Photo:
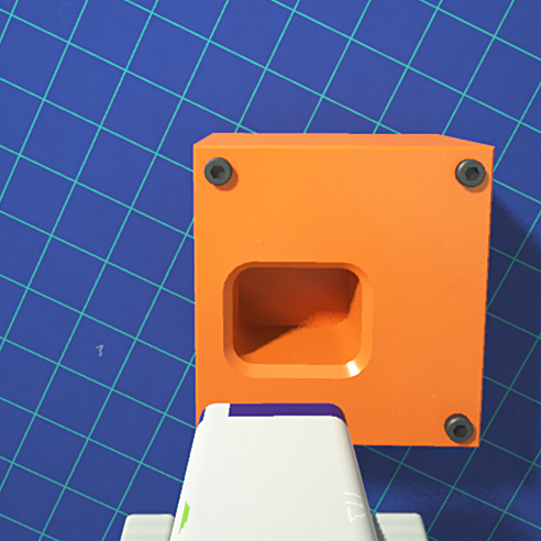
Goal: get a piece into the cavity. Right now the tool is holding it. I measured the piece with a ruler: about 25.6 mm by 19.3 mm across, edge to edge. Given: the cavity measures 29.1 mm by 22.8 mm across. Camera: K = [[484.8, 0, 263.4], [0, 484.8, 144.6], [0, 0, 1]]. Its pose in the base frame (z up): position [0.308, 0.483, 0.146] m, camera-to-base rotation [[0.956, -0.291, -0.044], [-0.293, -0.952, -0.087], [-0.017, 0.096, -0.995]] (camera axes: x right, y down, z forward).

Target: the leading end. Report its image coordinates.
[272, 456]
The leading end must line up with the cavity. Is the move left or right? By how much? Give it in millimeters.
6.2 mm right
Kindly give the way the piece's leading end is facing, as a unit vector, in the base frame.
[-0.02, -0.05, -1.00]
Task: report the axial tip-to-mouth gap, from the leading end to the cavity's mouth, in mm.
24.1
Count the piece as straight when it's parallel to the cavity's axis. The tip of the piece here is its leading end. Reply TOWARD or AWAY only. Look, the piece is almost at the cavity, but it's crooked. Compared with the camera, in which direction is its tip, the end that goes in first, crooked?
AWAY
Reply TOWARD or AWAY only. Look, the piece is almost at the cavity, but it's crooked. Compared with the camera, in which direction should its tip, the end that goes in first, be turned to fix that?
TOWARD
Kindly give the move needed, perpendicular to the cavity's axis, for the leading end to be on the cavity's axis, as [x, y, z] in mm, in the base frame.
[9.2, 11.1, 0.0]
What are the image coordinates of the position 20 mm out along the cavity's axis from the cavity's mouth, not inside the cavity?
[303, 371]
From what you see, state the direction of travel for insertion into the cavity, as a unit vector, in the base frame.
[0.00, 0.00, -1.00]
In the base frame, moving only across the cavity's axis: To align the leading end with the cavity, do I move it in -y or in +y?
+y
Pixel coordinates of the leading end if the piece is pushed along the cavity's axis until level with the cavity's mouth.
[272, 377]
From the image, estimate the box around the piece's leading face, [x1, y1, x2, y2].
[198, 402, 346, 510]
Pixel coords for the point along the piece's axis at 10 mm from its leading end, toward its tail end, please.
[273, 500]
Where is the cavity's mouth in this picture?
[297, 320]
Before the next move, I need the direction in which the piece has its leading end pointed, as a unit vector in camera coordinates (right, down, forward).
[0.01, -0.04, 1.00]
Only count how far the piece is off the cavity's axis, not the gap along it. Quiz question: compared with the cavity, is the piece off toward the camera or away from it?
Away from it
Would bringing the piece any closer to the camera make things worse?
No
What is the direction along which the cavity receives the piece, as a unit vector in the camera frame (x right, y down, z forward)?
[0.02, -0.10, 1.00]
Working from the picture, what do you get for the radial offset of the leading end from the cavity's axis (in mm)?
14.4
